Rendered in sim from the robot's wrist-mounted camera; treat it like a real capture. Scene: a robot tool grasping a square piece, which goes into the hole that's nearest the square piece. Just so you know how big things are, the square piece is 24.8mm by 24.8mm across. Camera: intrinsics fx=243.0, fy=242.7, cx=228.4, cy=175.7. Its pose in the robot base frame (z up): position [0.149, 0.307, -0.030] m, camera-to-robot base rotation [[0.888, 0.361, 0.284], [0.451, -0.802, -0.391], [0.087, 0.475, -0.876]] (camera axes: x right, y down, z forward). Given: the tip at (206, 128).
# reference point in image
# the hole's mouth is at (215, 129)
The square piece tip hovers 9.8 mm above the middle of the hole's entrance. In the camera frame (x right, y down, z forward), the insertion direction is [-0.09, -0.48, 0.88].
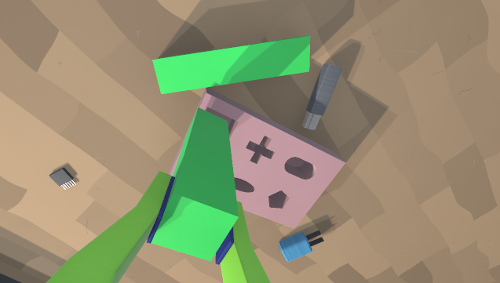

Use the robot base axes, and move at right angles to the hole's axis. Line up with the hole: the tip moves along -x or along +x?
+x
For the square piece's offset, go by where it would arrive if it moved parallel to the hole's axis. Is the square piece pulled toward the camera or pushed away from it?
pulled
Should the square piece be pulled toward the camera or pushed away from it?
pushed
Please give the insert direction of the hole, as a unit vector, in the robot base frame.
[0.00, 0.00, -1.00]
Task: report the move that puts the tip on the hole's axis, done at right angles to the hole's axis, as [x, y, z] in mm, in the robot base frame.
[8.8, -0.6, 0.0]
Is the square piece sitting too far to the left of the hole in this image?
Yes
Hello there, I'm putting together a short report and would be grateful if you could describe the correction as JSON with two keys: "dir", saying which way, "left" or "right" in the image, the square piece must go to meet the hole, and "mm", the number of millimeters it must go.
{"dir": "right", "mm": 7}
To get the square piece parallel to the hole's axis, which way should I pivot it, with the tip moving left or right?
Left
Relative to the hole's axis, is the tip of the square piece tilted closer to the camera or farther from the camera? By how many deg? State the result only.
Closer, 1°
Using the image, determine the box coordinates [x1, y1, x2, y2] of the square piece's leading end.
[186, 107, 227, 147]
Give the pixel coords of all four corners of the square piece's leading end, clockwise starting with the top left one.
(198, 107), (227, 121), (214, 147), (186, 135)
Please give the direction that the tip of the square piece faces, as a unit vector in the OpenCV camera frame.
[-0.04, -0.49, 0.87]
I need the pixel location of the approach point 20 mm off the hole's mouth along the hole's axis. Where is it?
(216, 137)
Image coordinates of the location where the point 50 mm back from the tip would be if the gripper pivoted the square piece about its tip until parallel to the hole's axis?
(207, 152)
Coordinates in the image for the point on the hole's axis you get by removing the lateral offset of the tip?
(216, 133)
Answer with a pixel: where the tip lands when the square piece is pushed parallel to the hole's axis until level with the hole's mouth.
(206, 124)
